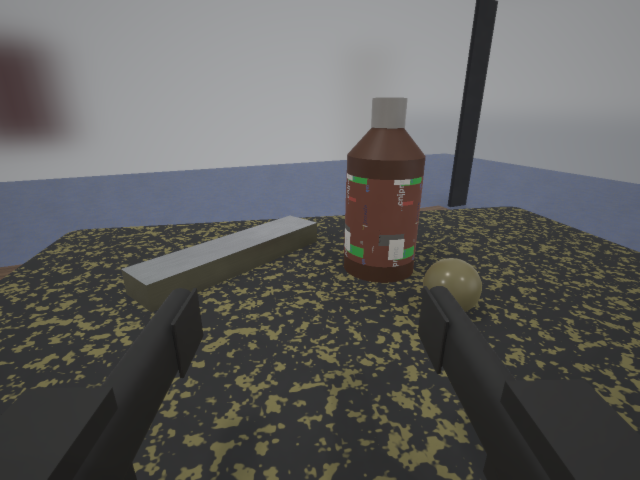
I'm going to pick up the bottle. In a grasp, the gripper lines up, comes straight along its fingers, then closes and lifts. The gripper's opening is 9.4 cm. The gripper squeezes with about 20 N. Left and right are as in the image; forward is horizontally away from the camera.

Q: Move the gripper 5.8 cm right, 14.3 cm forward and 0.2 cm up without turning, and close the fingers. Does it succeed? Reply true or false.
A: false
